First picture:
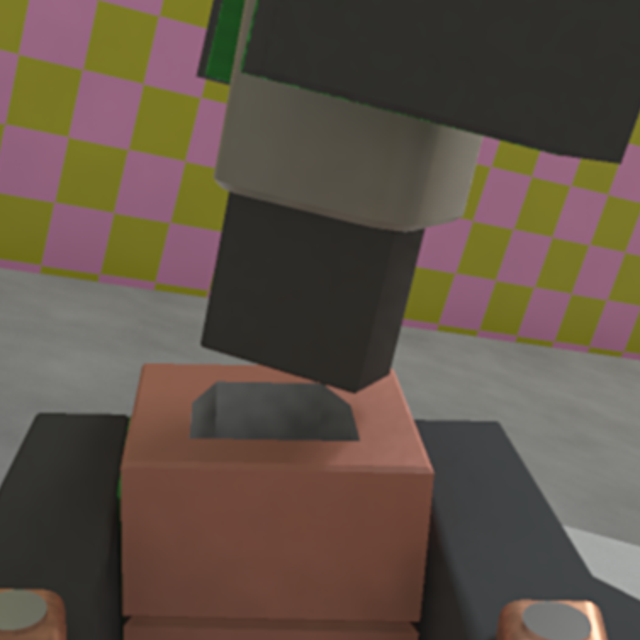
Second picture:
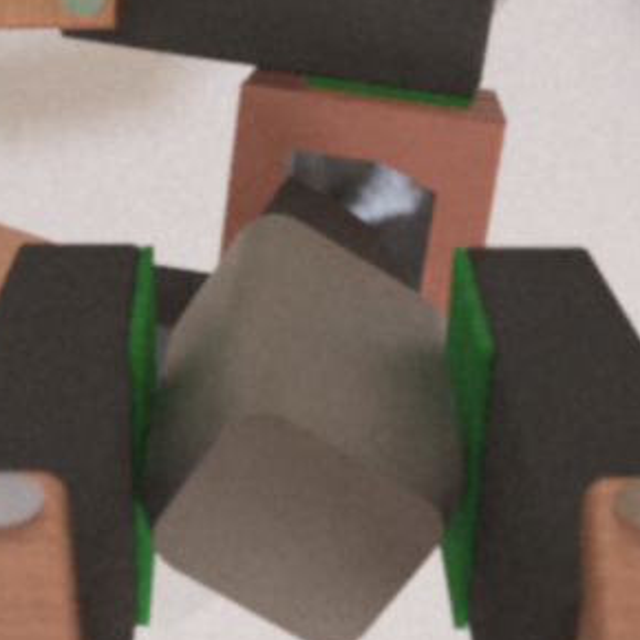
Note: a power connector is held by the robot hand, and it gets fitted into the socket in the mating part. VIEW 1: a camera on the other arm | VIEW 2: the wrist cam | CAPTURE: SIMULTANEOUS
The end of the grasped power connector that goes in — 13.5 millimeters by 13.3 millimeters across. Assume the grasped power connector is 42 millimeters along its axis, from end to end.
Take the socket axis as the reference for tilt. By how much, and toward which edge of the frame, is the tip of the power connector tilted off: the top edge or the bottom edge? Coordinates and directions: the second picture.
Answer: 10° toward the top edge
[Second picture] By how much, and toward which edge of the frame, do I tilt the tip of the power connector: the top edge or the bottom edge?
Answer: 10° toward the bottom edge
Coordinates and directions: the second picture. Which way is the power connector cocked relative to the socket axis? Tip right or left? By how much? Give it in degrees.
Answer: left, 3°
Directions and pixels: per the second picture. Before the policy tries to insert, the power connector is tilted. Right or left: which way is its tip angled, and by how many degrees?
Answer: Left, 3 degrees
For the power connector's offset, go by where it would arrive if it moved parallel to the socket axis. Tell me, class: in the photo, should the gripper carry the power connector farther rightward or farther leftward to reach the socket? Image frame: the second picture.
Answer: It should carry it farther rightward.
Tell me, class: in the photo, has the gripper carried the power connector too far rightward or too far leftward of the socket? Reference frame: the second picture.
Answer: It has carried it too far leftward.
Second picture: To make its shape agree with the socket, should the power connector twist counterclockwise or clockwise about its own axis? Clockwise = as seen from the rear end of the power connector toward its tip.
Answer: counterclockwise
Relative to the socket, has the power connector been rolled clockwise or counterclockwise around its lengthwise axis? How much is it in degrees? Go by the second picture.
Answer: clockwise, 26°
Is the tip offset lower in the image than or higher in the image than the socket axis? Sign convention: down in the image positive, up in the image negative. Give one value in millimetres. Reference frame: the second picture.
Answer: 2.2
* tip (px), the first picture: (307, 357)
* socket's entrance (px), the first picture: (272, 409)
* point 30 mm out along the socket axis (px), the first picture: (286, 44)
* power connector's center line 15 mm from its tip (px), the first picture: (347, 174)
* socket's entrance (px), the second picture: (353, 234)
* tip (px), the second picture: (311, 271)
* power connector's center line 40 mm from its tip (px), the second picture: (297, 521)
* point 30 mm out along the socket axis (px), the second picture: (336, 322)
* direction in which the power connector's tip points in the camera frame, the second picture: [0.08, -0.43, 0.90]
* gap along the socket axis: 5.8 mm
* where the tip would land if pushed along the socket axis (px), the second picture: (315, 256)
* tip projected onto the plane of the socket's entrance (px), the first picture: (303, 423)
